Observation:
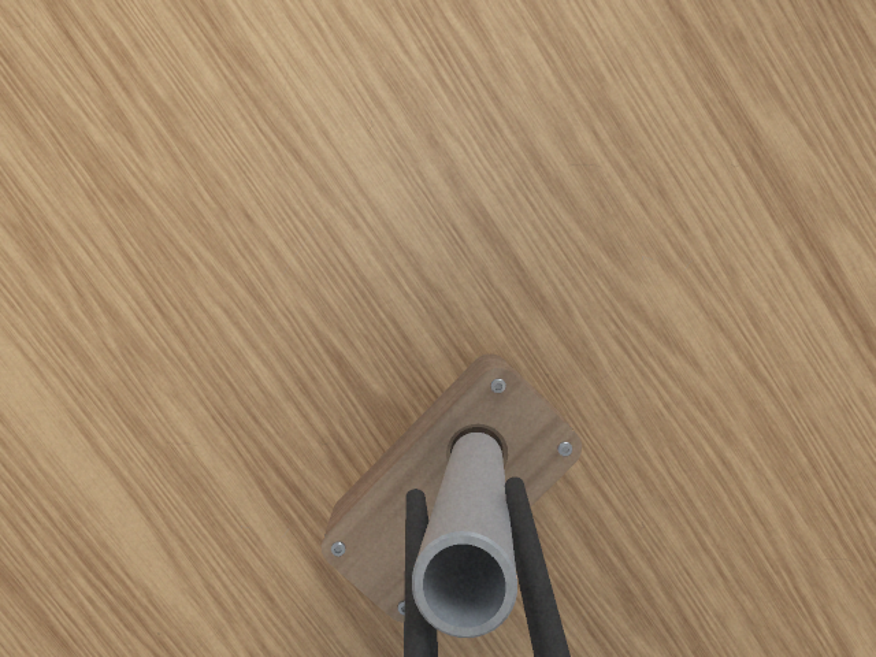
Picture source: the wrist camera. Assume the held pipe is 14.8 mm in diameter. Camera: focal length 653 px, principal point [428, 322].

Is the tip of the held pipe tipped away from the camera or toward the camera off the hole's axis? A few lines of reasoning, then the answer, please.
Tip at [476, 457]
50 mm back along its center line: [472, 500]
If it were straight, that would be at [496, 536]
The difference has a component of 38.6 px toward the camera
At about 4.51 px/mm, that's 38.6 / 4.51 = 8.6 mm
Its rear end leans asin(8.6 / 50) = 10° that way, so its tip points away from the camera
So: Away
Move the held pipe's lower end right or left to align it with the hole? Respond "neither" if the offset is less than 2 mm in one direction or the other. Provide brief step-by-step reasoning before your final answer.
Tip at [476, 457], hole at [477, 454]
Gap along the axis ≈ 2.9 mm
Pushed straight in, it lands at [475, 454]
Its miss has a component of 1.4 px left
Scale that way ≈ 3.43 px/mm
Offset = 1.4 / 3.43 = 0.4 mm
So: neither
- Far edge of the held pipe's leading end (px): [482, 483]
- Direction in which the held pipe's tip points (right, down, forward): [0.09, 0.03, 1.00]
